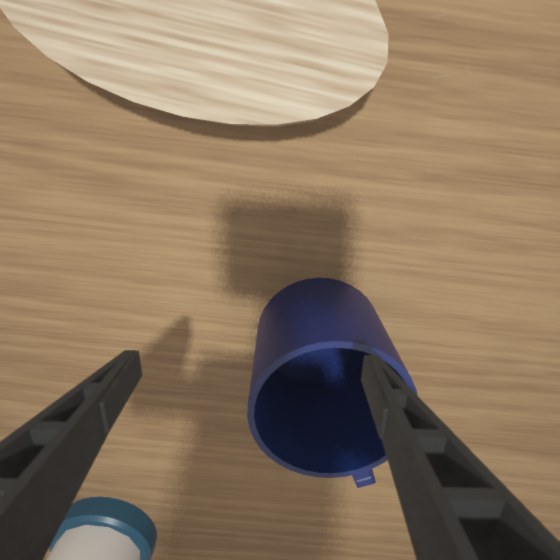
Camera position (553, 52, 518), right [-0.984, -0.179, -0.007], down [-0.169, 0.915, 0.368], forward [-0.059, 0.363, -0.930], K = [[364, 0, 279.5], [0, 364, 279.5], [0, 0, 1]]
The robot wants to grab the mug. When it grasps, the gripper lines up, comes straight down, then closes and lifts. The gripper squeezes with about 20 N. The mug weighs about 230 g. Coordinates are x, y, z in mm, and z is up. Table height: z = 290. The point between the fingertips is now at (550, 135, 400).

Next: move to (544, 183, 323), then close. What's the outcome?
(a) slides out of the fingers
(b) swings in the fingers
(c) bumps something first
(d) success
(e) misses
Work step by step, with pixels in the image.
Open fingertips: (191, 357) and (326, 360)
Their height above the table: 33 mm
Way in: clear.
The fingers overlap it by 49 mm from their tips.
Width at the pads: 3 mm
Once gripped, the pads press on it head-on.
Weight: about 230 g
Center of mass: (325, 368), 44 mm horizontally from the middle of where it's gripped
The pads can hold that.
Answer: d

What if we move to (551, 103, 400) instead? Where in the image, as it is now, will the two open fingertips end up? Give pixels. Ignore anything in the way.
(141, 287) and (383, 292)

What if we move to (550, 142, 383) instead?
(154, 353) and (350, 358)
